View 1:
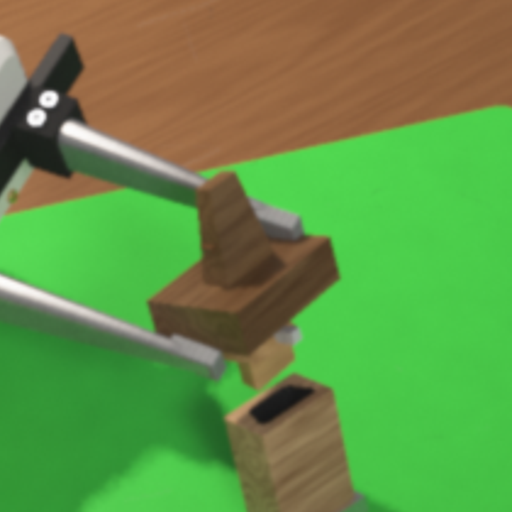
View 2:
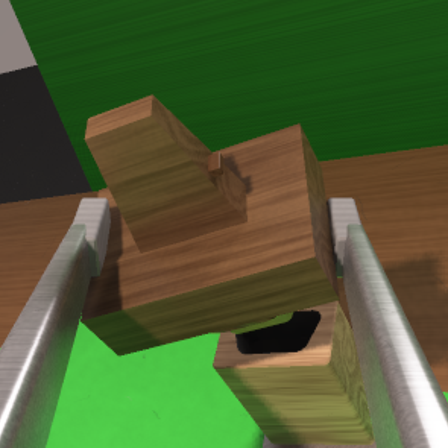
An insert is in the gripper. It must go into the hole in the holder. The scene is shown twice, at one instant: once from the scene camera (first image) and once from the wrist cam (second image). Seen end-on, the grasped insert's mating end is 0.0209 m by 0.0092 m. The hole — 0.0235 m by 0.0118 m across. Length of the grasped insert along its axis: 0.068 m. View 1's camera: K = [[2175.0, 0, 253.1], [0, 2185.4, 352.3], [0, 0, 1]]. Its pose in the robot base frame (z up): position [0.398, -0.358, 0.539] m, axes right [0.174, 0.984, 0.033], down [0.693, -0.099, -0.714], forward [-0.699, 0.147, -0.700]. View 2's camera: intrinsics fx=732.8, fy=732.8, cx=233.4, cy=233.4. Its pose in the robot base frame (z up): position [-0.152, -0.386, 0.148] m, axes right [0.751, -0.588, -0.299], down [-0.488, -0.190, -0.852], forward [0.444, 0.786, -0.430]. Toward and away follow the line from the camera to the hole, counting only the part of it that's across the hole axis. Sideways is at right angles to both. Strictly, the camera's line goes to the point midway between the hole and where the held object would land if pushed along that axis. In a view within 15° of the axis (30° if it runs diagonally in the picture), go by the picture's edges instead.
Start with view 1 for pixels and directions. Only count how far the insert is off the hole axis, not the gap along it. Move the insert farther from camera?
No

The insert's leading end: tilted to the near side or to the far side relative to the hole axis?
near side

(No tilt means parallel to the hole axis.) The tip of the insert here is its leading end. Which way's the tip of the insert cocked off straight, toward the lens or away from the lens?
Toward

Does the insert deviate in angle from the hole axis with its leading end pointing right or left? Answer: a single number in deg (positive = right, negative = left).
2

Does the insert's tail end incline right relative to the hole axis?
no

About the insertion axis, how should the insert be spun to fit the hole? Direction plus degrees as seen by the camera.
CW 12°

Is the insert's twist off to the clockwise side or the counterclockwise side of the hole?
counterclockwise

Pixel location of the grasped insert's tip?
(267, 373)

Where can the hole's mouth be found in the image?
(279, 402)

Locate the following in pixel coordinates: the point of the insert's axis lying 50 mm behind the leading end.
(229, 232)

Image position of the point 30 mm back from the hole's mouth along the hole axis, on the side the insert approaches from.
(261, 321)

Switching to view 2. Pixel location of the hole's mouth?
(274, 332)

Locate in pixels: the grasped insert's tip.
(261, 312)

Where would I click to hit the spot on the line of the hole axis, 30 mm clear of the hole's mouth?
(228, 259)

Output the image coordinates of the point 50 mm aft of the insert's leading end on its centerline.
(165, 180)

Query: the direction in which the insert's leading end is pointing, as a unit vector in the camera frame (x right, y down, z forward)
[0.40, 0.59, 0.71]

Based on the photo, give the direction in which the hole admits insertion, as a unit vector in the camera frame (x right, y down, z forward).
[0.38, 0.64, 0.66]

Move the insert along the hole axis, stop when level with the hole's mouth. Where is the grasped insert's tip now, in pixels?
(276, 337)

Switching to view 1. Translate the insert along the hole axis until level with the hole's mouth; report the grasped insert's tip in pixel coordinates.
(273, 402)

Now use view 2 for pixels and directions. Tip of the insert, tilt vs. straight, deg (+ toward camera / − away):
-3°

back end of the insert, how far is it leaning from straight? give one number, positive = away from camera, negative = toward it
-3°

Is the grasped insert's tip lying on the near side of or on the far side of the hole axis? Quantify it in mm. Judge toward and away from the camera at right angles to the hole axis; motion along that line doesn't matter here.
near side, 1.9 mm

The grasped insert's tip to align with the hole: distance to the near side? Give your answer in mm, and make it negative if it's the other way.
-1.9
